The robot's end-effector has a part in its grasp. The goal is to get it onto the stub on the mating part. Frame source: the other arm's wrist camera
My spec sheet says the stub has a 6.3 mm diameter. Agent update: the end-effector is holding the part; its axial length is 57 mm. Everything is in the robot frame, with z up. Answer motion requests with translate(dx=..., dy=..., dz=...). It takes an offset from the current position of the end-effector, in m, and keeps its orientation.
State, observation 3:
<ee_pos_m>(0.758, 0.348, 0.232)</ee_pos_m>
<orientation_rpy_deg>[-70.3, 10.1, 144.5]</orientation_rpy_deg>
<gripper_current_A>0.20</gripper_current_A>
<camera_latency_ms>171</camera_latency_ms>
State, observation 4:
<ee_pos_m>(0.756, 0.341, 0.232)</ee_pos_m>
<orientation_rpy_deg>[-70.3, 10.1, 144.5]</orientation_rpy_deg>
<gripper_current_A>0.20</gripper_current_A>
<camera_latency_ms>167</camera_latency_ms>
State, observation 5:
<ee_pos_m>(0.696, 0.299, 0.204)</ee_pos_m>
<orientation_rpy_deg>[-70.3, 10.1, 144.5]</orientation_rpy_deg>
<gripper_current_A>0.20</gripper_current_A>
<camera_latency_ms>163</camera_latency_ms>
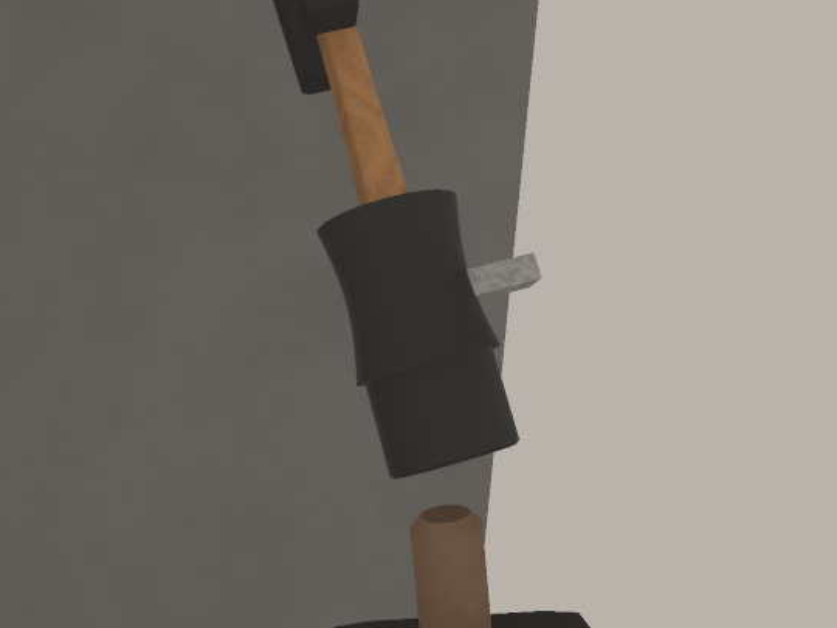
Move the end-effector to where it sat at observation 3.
translate(dx=0.062, dy=0.049, dz=0.028)

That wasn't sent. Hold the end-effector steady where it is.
translate(dx=0.000, dy=0.000, dz=0.000)
